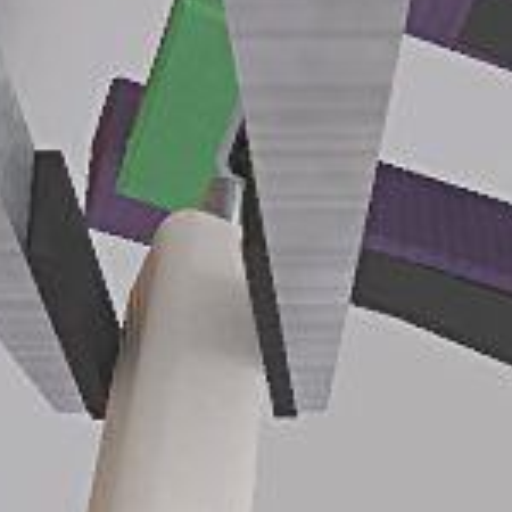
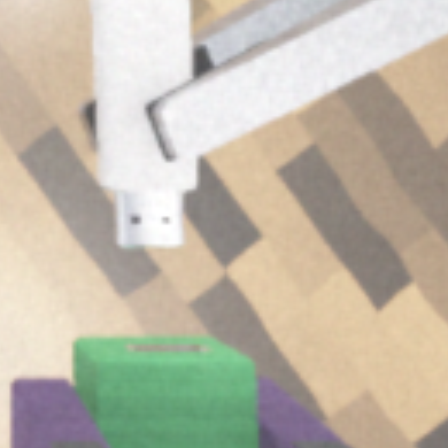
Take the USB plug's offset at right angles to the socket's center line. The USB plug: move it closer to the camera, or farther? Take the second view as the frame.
Closer
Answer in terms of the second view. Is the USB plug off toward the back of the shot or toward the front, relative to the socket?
Toward the back
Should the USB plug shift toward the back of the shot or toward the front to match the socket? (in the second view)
Toward the front
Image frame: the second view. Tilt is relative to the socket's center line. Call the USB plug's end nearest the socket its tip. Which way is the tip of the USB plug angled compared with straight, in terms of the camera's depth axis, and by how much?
Away from the camera, 3°
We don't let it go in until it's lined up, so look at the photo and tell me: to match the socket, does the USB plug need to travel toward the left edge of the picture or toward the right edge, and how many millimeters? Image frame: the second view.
Toward the right edge, 1.8 mm
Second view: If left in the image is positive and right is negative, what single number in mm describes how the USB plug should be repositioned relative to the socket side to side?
-1.8 mm
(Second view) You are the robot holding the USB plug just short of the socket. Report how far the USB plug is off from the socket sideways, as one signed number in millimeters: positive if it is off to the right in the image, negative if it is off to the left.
-1.8 mm
